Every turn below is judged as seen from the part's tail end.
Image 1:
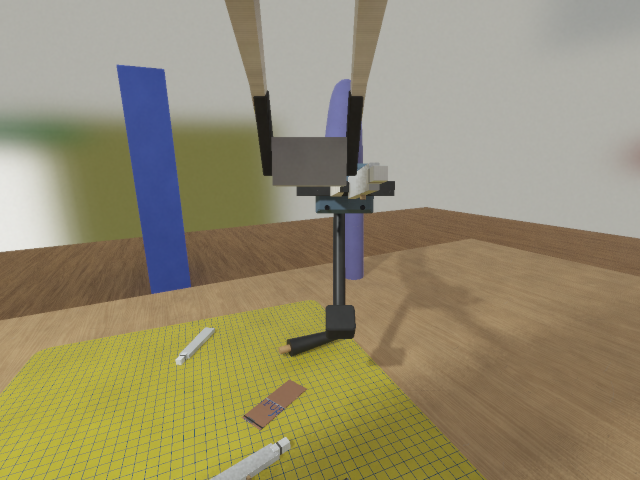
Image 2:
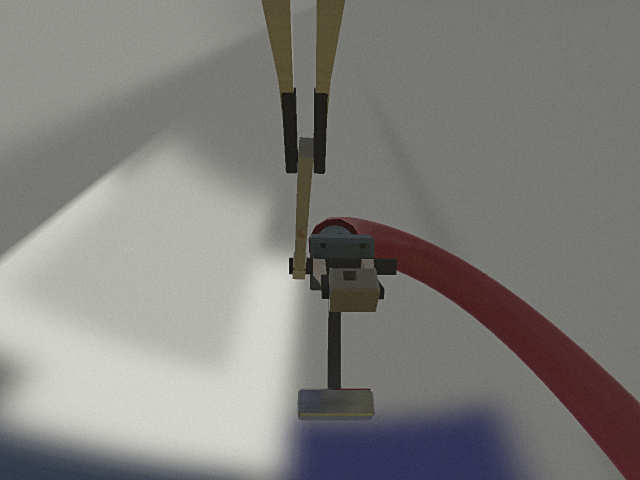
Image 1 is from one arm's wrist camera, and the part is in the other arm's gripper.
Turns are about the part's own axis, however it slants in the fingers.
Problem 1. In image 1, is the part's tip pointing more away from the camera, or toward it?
toward
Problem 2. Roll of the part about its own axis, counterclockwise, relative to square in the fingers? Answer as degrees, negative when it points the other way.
0
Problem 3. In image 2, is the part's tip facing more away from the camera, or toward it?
away
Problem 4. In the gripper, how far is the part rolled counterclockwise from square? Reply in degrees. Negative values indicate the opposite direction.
0
